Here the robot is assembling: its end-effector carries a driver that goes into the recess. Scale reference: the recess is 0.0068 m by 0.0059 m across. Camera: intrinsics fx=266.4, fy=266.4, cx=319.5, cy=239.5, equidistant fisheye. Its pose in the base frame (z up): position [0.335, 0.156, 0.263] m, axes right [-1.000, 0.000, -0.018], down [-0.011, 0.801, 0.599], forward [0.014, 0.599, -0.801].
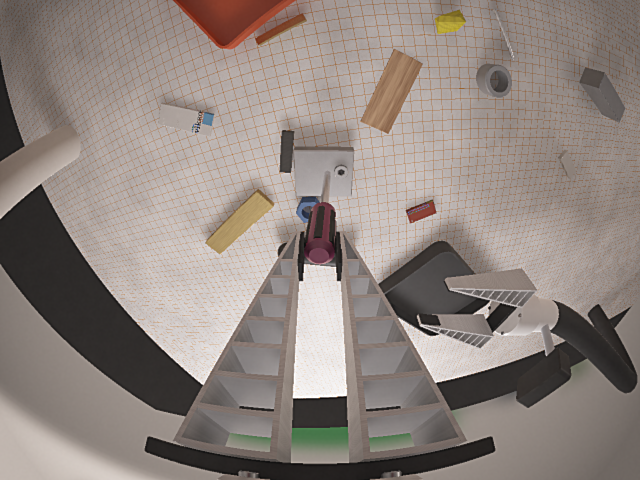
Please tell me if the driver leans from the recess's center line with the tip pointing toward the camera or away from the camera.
away
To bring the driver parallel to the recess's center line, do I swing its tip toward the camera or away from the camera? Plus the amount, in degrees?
toward, 2°
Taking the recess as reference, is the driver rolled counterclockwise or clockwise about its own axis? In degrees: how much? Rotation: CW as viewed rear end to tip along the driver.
Unclear from this view: somewhere between 19° clockwise and 21° counterclockwise. I'd look again from closer, or from another side.
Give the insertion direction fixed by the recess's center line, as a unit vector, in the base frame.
[0.00, 0.00, -1.00]
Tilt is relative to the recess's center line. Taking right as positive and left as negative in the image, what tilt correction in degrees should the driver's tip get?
-2°
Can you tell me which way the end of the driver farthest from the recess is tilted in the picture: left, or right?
Left
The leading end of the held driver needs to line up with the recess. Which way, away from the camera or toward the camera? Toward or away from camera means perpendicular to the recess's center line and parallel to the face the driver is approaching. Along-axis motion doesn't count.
away
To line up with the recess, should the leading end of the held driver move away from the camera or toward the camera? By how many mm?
away, 7.1 mm
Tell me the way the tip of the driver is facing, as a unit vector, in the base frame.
[-0.05, 0.02, -1.00]
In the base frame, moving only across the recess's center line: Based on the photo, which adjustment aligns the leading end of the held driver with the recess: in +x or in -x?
-x
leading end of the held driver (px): (327, 173)
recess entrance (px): (341, 172)
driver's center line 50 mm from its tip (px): (325, 197)
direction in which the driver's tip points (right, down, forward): [0.06, -0.58, 0.81]
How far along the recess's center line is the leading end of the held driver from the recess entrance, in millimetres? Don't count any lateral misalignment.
Unclear from this far: probably 12 to 40 mm. A closer look would help.
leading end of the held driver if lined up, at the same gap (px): (342, 179)
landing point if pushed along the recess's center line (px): (327, 166)
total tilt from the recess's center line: 3°
